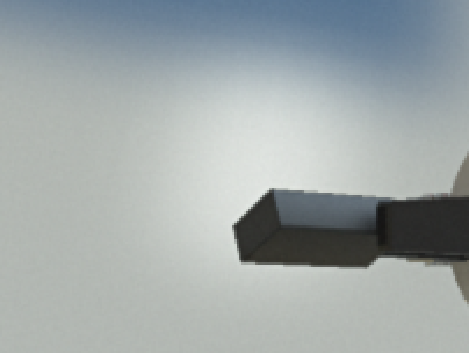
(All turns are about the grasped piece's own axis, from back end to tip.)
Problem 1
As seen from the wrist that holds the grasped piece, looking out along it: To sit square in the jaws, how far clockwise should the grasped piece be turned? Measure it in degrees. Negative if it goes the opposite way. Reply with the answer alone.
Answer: -27
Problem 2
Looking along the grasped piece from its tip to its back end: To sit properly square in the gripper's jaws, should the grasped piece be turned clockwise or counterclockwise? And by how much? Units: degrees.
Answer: clockwise, 27°
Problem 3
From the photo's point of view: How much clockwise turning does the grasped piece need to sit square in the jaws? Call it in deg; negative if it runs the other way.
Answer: 27
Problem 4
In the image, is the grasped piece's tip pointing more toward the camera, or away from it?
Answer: toward
